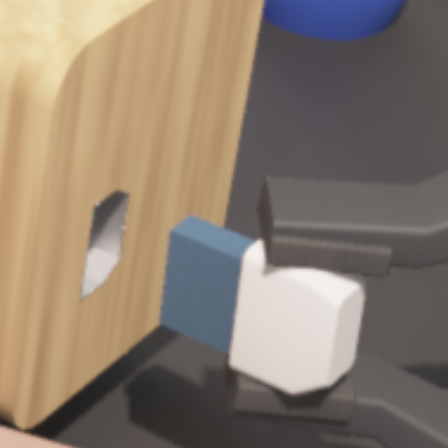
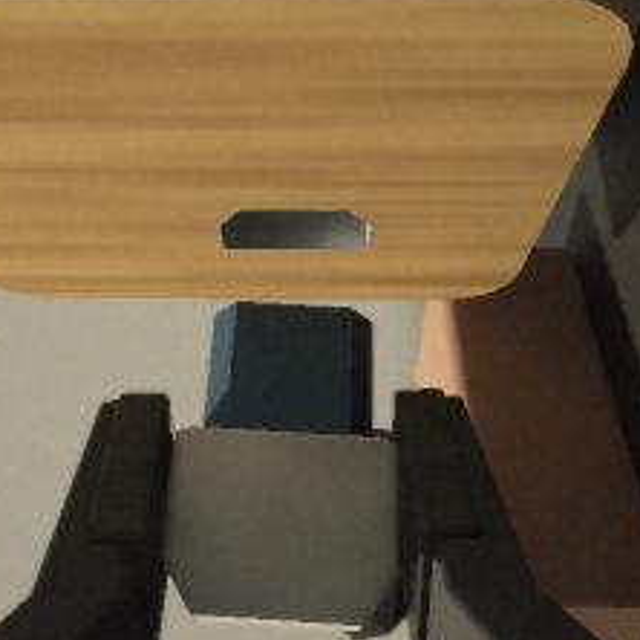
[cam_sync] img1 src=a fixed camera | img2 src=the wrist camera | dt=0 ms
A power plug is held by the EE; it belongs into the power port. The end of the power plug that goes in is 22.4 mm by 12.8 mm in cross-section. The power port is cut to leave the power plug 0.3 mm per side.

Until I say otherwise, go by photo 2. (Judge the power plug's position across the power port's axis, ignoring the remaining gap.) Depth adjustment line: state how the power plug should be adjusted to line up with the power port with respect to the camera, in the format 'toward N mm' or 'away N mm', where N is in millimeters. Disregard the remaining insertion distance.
away 3.5 mm
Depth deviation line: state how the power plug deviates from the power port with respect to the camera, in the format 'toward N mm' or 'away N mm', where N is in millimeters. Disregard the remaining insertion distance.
toward 3.5 mm
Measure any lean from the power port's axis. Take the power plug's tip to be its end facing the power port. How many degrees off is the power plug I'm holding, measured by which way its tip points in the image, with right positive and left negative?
3°
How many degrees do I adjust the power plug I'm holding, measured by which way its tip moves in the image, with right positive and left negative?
-3°
